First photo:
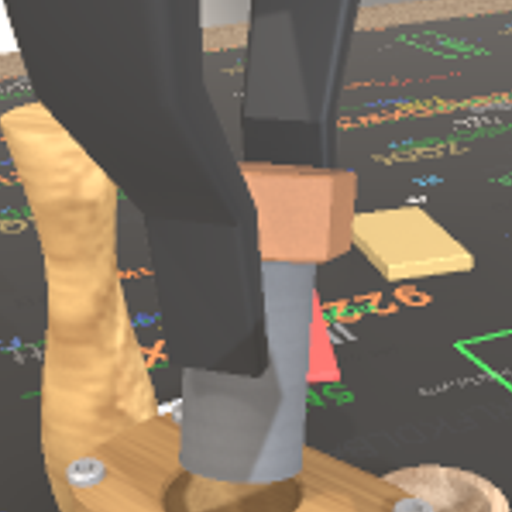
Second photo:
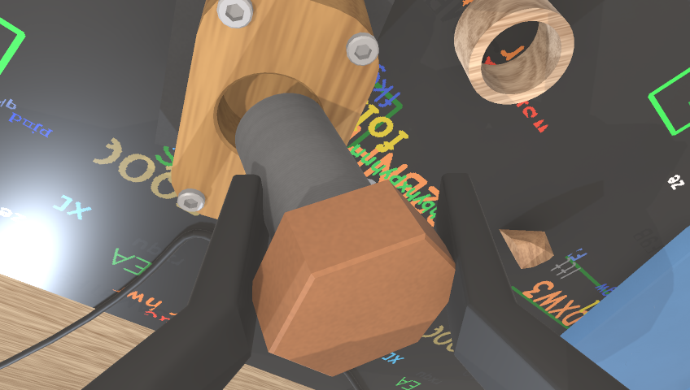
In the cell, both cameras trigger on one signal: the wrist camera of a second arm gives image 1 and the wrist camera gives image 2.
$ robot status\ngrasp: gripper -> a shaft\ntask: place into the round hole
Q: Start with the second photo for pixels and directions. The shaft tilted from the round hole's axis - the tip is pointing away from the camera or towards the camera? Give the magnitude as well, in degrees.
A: 2° away
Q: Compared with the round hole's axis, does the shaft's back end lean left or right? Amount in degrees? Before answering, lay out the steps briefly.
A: Tip at [282, 135]
30 mm back along its center line: [334, 236]
If it were straight, that would be at [282, 246]
The difference has a component of 51.7 px right
At about 6.16 px/mm, that's 51.7 / 6.16 = 8.4 mm
Its back end leans asin(8.4 / 30) = 16° that way, so its tip points left
Answer: 16° right
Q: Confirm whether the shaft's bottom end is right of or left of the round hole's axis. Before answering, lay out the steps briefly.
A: Tip at [282, 135], round hole at [270, 121]
Gap along the axis ≈ 4.0 mm
Pushed straight in, it lands at [282, 123]
Its miss has a component of 12.6 px right
Scale that way ≈ 4.84 px/mm
Offset = 12.6 / 4.84 = 2.6 mm
Answer: Right
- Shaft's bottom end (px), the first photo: [240, 462]
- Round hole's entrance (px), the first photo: [231, 491]
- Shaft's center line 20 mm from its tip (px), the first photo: [247, 339]
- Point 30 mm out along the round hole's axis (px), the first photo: [221, 321]
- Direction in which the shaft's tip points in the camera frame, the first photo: [-0.06, 0.97, 0.22]
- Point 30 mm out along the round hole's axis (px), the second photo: [266, 226]
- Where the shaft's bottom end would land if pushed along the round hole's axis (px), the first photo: [241, 483]
